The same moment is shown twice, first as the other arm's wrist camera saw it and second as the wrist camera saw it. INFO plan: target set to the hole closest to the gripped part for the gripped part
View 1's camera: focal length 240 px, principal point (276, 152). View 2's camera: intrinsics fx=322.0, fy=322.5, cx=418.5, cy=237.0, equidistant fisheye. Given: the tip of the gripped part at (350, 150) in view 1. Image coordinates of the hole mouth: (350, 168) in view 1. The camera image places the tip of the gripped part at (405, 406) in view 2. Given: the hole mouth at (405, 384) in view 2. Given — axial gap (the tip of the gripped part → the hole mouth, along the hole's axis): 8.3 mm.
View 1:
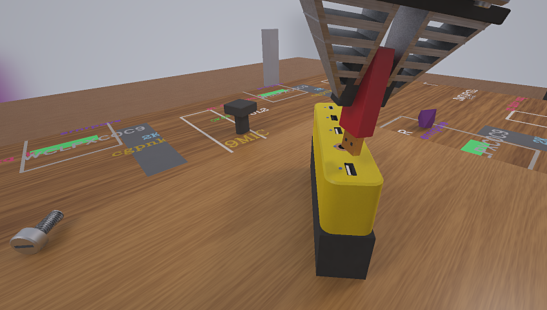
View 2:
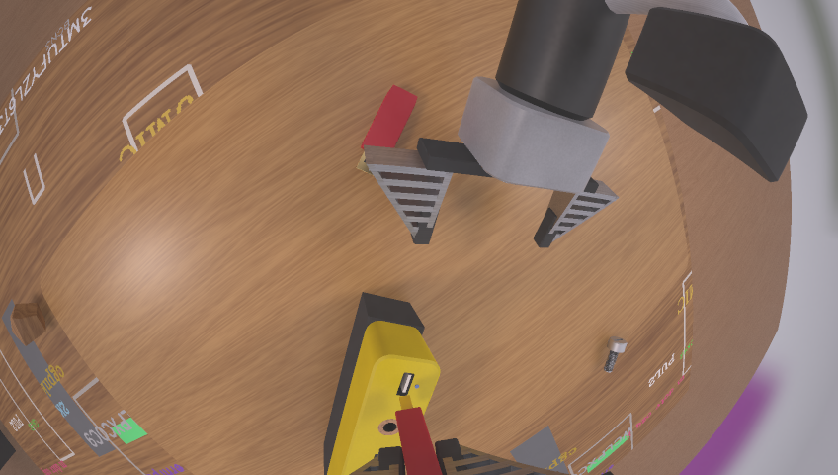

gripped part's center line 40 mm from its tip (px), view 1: (367, 76)
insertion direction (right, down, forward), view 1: [0.02, 0.87, 0.48]
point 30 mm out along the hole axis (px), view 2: (422, 430)
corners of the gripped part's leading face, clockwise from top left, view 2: (398, 396), (409, 394), (412, 415), (402, 417)
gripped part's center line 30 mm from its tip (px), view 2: (418, 456)
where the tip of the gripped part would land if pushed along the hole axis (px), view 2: (402, 395)
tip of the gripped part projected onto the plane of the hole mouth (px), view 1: (348, 163)
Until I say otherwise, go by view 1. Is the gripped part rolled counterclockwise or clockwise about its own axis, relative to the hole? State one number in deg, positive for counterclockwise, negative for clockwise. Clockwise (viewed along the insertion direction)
+23
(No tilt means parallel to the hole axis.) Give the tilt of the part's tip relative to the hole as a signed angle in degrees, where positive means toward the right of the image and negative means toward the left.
-4°
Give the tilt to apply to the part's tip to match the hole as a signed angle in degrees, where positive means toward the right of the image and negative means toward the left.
+4°
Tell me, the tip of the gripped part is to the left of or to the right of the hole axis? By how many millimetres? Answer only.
left, 1 mm
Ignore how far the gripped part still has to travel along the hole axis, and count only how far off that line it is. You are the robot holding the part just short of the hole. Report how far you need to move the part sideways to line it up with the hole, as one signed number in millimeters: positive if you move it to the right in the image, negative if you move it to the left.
+1 mm
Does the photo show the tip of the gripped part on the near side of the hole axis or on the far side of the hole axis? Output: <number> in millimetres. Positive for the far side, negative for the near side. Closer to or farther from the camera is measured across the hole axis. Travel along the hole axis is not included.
+6
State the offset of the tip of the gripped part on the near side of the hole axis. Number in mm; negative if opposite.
-6
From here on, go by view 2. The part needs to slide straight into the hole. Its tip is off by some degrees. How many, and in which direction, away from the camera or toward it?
3 degrees, away from the camera.
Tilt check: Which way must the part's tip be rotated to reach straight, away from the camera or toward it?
The tip must be rotated 3° toward the camera.
